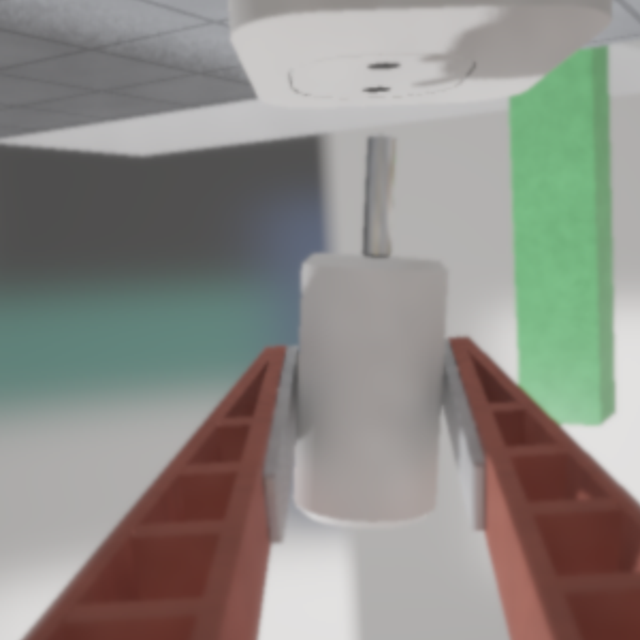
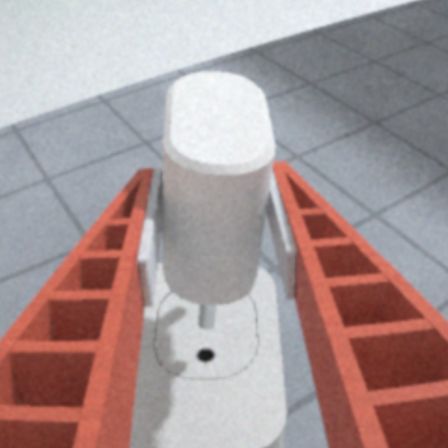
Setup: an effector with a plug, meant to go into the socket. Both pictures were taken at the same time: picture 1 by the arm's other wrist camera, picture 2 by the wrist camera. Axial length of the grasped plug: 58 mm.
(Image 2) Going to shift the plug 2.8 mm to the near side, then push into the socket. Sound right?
Not yet. Swing the plug's back end 5 deg left, pivoting on its tip. Turn it 2 deg clockwise, as seen from its back end. Then make that move, and slide it straight in.
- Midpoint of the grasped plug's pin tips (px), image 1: (380, 142)
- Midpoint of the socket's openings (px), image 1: (380, 78)
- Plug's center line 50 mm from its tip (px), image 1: (366, 446)
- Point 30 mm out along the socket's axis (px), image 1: (389, 269)
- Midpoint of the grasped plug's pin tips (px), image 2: (205, 297)
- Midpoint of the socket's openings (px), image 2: (206, 327)
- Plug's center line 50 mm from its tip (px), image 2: (216, 142)
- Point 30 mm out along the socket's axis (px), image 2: (200, 250)
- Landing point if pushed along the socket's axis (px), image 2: (207, 320)
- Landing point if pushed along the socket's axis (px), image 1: (377, 82)
